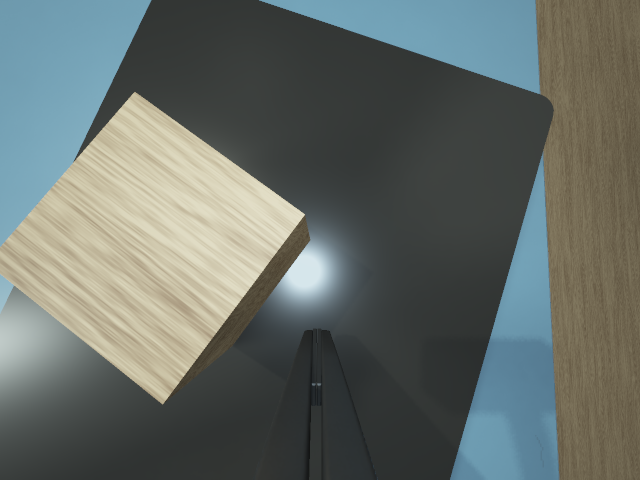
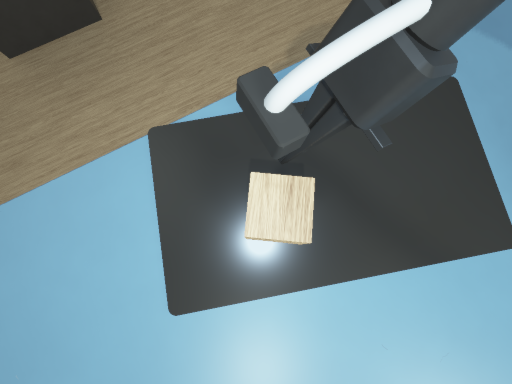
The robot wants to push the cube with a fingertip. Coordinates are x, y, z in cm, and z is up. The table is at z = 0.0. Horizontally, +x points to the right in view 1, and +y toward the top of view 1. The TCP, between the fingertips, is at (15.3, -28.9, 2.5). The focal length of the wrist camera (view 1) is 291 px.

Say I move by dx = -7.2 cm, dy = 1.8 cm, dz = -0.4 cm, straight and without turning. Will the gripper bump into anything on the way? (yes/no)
yes
